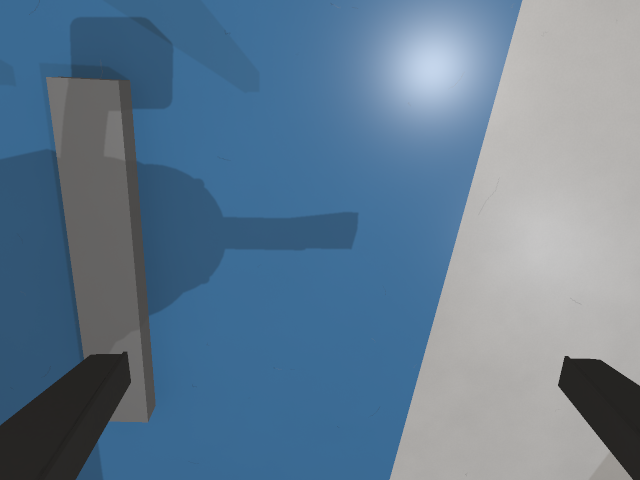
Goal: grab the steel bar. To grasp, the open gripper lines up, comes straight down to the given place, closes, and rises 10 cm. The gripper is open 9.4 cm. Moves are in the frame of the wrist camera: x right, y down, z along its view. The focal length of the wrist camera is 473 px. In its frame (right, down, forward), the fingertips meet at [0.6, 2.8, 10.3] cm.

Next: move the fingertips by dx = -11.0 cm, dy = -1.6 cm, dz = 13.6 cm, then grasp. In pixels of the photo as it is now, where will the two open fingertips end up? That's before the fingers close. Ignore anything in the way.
[20, 263] and [208, 266]

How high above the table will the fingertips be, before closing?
0.2 cm

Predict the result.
It's held firmly, and lifts cleanly.
